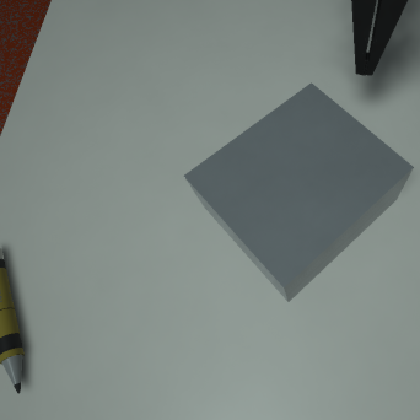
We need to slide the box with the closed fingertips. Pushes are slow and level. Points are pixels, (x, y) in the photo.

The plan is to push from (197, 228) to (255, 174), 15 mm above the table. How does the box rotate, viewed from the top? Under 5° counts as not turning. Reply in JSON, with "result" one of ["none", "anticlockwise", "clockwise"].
{"result": "clockwise"}
